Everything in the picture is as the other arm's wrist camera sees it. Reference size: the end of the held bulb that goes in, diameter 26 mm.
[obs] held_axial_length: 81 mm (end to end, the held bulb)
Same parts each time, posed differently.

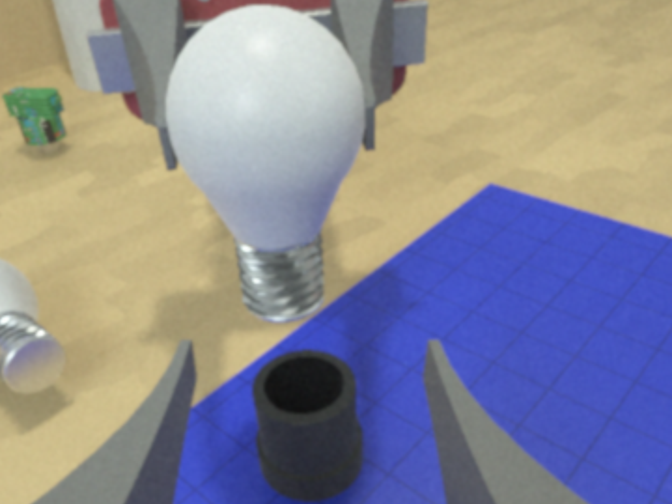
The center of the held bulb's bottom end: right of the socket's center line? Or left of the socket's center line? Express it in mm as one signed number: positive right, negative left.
-3
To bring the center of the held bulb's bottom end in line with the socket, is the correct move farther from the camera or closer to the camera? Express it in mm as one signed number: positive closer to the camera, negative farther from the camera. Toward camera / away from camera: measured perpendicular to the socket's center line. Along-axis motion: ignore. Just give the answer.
9
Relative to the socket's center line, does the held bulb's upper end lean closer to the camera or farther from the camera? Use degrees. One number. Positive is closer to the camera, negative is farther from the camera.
-2
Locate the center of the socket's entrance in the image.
(303, 383)
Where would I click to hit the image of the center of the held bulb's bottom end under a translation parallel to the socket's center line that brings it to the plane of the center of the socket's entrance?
(292, 366)
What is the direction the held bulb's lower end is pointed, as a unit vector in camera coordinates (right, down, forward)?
[0.05, 0.78, 0.62]

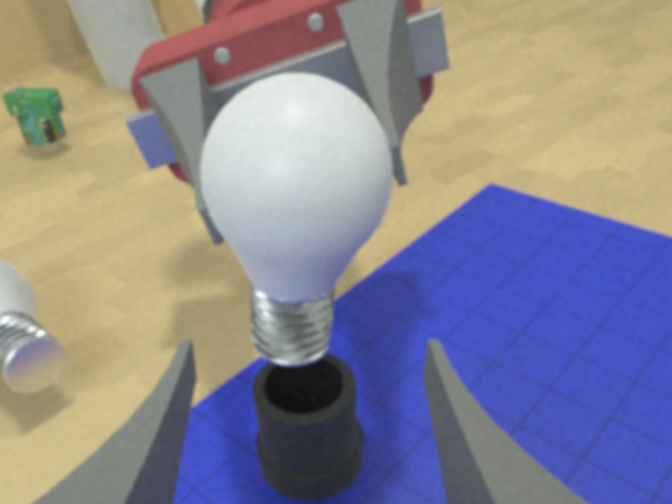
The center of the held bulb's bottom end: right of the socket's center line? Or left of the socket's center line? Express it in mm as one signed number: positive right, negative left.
-3
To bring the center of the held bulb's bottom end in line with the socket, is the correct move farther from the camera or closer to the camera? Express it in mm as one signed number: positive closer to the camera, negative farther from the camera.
5
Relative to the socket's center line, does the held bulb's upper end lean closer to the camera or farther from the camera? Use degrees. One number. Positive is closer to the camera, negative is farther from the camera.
0
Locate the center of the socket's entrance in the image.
(303, 383)
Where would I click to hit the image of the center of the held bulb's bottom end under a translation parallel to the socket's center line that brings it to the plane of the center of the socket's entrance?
(294, 374)
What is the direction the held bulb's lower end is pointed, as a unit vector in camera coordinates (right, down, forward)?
[-0.05, 0.76, 0.64]

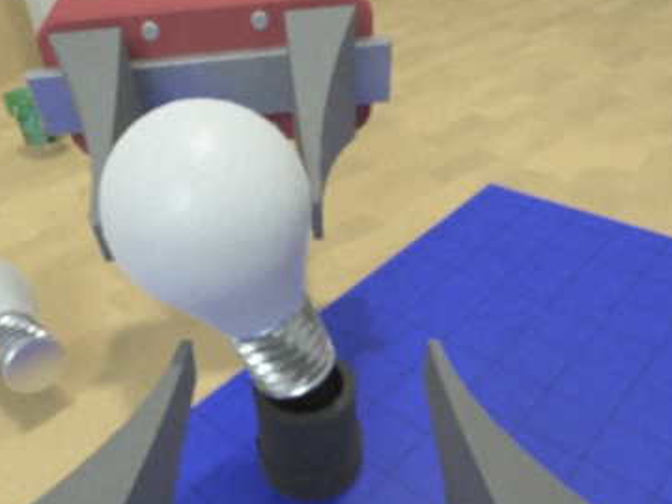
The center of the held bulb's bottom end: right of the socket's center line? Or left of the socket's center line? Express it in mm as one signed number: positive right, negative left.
-2
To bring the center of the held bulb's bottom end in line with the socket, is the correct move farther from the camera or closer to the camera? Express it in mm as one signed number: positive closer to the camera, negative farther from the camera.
-11
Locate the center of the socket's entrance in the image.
(303, 383)
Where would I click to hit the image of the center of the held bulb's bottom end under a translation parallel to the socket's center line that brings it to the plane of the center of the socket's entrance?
(300, 409)
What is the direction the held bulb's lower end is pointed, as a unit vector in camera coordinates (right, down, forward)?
[0.36, 0.70, 0.62]

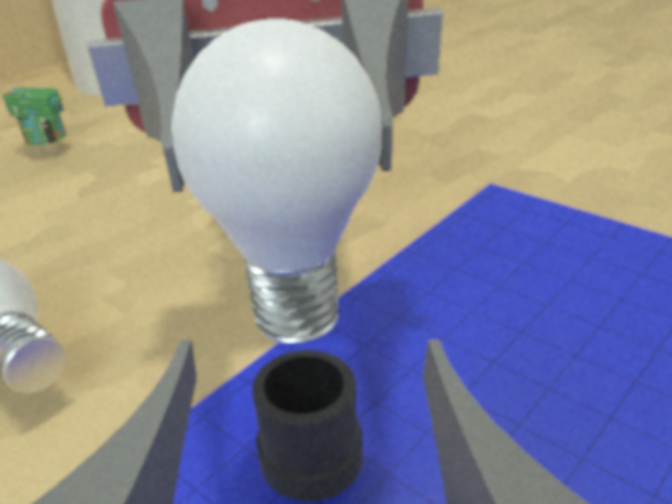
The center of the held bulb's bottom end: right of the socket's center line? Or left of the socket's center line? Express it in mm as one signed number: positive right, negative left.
0
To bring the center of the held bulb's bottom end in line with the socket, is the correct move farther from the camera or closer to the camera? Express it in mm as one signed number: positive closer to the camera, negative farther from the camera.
0
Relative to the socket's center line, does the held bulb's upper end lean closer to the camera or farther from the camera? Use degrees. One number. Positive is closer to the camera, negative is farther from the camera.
0
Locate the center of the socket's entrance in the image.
(303, 383)
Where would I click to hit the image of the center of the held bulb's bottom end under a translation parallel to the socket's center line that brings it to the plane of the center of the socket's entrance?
(303, 383)
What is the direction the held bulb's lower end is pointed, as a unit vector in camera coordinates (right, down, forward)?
[0.07, 0.75, 0.66]

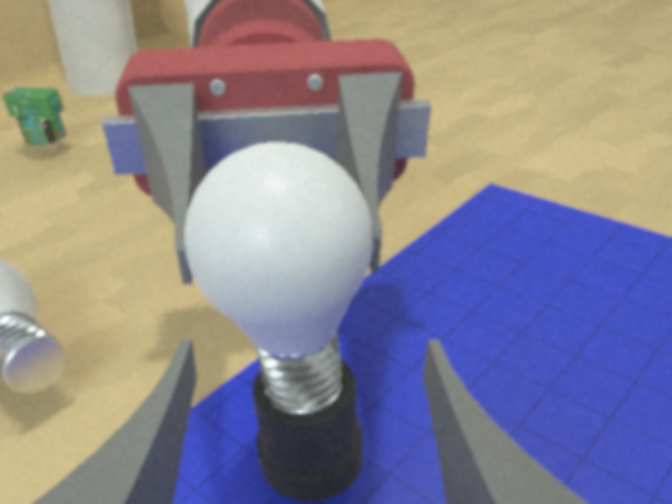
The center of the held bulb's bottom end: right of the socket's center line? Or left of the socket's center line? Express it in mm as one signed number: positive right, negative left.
0
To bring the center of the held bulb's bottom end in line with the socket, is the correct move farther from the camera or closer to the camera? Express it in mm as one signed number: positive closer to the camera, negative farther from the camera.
-2
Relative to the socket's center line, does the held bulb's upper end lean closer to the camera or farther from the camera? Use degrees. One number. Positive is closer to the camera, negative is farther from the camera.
-1
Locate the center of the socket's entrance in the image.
(303, 383)
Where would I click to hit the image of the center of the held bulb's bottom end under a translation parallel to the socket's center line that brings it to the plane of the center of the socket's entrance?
(304, 388)
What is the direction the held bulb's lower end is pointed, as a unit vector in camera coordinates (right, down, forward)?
[0.11, 0.75, 0.65]

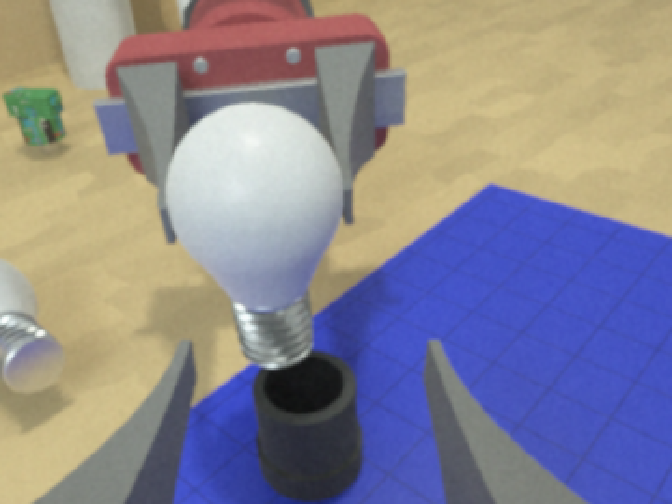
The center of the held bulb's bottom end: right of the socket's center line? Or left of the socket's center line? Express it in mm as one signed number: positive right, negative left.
-7
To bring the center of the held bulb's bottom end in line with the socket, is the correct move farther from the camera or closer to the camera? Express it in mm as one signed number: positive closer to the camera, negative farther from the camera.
15
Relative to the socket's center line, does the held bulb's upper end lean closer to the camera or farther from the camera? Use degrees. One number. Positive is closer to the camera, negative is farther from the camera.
0
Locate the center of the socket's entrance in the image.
(303, 383)
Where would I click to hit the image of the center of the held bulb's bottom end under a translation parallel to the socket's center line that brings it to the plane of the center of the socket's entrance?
(278, 355)
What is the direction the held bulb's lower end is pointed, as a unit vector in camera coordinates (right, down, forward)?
[0.07, 0.75, 0.66]

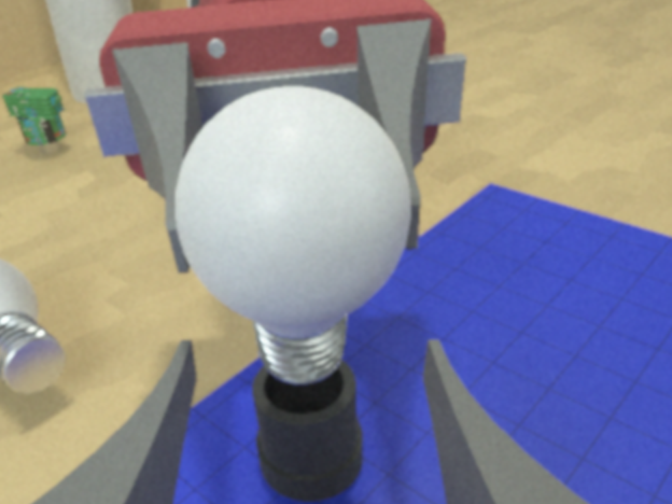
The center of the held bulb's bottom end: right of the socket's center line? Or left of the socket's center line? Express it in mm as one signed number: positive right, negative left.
1
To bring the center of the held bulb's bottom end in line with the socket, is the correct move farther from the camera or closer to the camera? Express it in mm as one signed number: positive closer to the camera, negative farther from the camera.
-9
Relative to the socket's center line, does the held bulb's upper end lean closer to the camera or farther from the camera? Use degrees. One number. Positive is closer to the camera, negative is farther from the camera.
17
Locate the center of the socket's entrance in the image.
(303, 383)
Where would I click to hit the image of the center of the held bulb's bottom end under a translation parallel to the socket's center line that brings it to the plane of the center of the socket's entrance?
(307, 403)
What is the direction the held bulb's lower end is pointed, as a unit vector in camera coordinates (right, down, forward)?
[0.02, 0.53, 0.85]

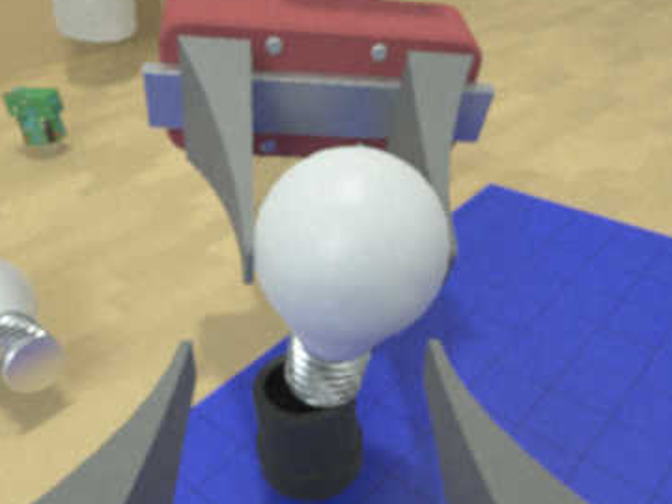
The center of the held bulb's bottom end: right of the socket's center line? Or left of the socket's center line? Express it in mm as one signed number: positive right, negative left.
7
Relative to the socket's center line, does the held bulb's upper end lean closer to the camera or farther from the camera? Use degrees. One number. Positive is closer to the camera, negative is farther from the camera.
10
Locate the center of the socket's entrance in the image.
(303, 383)
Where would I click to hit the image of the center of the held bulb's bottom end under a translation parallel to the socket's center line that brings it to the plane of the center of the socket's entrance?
(324, 382)
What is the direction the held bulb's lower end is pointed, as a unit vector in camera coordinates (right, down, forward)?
[-0.10, 0.63, 0.77]
